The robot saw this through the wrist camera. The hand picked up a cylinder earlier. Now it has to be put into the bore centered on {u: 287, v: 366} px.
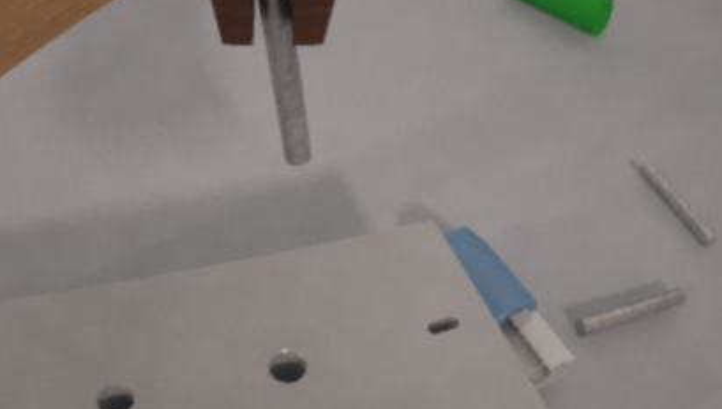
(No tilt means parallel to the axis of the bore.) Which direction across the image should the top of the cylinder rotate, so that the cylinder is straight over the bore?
Right

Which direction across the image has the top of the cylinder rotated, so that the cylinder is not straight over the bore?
Left

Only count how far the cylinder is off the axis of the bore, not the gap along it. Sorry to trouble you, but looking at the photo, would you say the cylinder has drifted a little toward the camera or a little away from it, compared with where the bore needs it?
away
